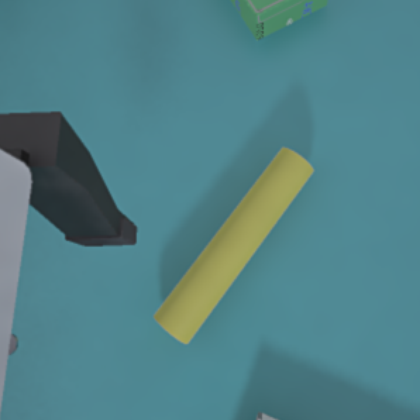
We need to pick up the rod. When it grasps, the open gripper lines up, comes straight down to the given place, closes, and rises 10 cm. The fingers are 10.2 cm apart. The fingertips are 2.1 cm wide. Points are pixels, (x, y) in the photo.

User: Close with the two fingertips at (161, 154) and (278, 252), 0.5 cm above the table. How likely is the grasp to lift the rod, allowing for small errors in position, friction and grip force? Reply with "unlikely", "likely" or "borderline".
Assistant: likely
